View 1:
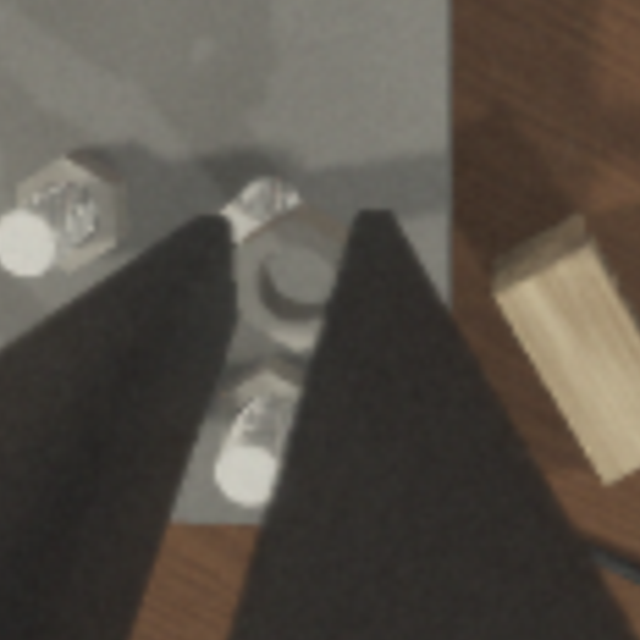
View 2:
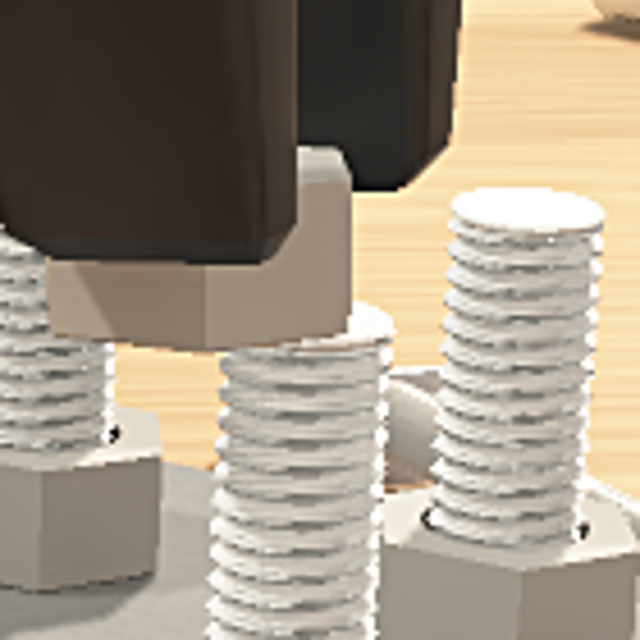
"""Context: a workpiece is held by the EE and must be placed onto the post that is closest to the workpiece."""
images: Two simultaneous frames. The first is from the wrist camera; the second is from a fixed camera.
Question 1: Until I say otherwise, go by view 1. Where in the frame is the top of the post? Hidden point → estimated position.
(238, 247)

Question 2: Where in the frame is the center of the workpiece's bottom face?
(306, 266)

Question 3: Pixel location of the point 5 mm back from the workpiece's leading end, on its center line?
(300, 277)

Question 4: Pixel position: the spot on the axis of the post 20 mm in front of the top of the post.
(211, 282)

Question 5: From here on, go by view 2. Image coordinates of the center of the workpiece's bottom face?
(195, 319)

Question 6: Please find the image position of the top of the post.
(308, 316)

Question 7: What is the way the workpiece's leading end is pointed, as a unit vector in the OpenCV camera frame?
[-0.01, 0.97, 0.23]

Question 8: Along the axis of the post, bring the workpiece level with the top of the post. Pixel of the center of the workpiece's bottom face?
(194, 348)

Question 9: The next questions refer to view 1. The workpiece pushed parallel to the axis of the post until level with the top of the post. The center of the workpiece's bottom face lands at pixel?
(307, 263)

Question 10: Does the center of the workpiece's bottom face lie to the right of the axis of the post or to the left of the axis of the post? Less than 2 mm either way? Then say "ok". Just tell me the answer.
Right

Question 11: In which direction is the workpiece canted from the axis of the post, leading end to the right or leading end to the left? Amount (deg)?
Right, 2 degrees

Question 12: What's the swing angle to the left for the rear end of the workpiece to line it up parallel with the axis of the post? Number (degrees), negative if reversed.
-2

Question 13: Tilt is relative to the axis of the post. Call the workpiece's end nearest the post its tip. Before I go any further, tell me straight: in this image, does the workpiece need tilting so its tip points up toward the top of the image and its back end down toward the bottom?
No

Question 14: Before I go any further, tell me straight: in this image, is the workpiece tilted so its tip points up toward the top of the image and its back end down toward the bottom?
Yes

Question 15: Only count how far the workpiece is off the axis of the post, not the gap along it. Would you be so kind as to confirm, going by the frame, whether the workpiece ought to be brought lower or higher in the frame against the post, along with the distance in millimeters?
Higher, 2.2 mm

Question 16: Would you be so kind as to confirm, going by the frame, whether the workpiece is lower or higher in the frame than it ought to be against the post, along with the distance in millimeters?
Lower, 2.2 mm
